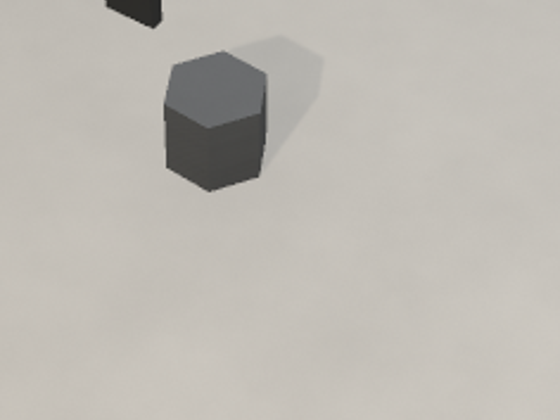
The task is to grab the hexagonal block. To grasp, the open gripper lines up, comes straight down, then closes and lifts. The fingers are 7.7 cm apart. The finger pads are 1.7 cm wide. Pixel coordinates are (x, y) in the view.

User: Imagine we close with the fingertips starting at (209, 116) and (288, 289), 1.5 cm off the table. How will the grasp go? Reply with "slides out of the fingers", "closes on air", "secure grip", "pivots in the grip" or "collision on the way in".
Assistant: collision on the way in
